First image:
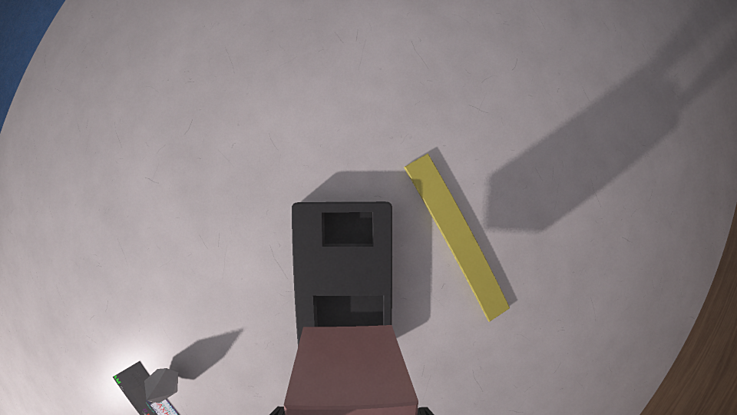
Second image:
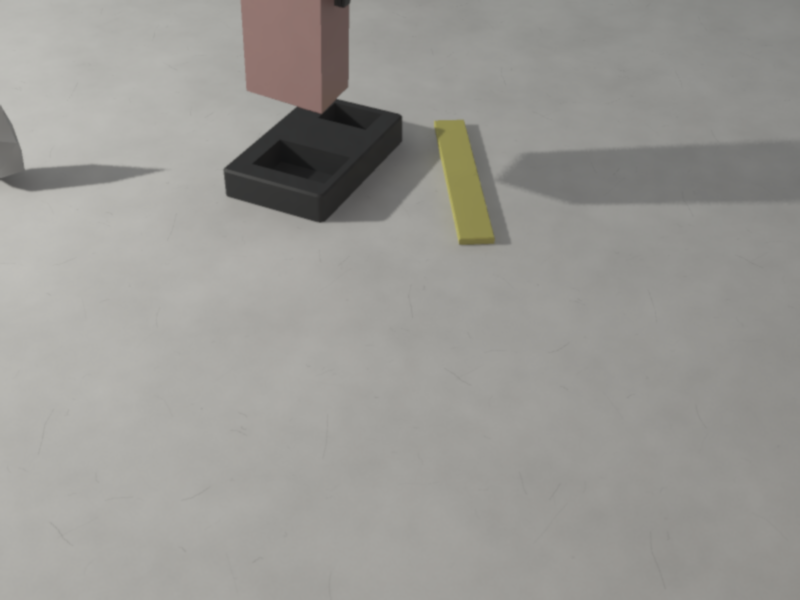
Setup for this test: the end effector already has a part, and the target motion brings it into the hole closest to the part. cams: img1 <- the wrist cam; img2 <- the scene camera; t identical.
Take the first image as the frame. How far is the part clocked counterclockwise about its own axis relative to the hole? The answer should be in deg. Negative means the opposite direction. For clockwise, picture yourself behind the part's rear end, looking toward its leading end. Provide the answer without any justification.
0.0
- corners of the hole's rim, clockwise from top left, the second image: (251, 163), (279, 139), (350, 157), (324, 183)
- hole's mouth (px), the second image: (301, 160)
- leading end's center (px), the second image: (297, 90)
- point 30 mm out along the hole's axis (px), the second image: (298, 113)
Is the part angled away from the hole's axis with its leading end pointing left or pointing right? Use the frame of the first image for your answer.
left
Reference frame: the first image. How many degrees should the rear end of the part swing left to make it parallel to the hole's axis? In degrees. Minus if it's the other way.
+3.7
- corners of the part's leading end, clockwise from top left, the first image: (305, 327), (389, 325), (388, 370), (309, 372)
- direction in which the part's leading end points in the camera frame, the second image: [-0.04, 0.73, 0.68]
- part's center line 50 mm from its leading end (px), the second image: (295, 4)
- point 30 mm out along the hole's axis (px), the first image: (346, 336)
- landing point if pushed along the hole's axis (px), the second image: (301, 162)
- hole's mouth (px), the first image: (349, 318)
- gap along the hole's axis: 45.1 mm
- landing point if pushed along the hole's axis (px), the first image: (351, 321)
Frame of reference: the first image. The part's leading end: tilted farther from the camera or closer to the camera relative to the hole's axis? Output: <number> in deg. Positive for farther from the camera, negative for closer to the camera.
-2.7
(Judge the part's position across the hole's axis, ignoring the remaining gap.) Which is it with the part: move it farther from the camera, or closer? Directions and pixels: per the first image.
Move it closer to the camera, 1.9 mm.
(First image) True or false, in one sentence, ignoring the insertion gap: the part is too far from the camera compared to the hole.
True, it is too far from the camera.
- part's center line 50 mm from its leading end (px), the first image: (351, 409)
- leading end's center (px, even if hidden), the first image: (348, 350)
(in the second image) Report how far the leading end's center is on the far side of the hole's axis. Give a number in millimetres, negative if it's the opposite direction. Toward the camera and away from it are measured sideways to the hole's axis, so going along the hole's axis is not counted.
-2.4
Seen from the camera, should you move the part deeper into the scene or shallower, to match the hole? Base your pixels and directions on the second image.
Deeper
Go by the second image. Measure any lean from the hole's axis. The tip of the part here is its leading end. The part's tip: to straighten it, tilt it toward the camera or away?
Toward, by 4.4°.
